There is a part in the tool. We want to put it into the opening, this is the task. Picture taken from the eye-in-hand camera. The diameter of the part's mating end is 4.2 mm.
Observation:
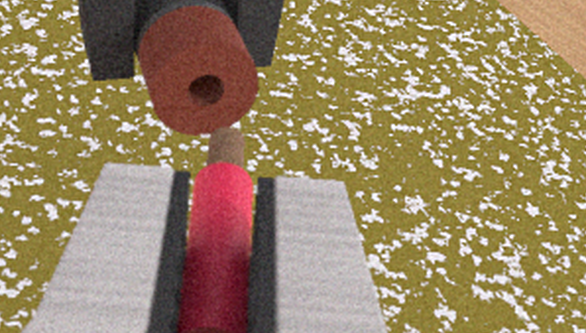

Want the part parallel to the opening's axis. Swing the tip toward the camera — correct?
Yes
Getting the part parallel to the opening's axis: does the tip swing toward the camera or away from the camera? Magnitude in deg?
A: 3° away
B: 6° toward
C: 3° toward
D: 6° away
B
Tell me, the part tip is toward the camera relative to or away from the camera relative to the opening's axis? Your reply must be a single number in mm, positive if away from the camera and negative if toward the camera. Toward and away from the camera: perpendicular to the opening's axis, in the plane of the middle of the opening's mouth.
+0.1
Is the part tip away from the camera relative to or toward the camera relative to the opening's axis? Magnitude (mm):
0.1 mm away
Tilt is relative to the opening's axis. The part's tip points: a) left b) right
b
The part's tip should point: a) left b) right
a
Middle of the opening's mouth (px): [205, 90]
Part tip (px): [226, 140]
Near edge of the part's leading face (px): [221, 126]
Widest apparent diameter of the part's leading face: 36 px
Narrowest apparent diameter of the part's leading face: 28 px
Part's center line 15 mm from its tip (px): [220, 226]
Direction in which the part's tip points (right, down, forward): [0.06, -0.58, 0.81]
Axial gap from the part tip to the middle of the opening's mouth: 10.3 mm
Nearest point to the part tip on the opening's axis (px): [225, 139]
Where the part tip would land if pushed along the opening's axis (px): [206, 91]
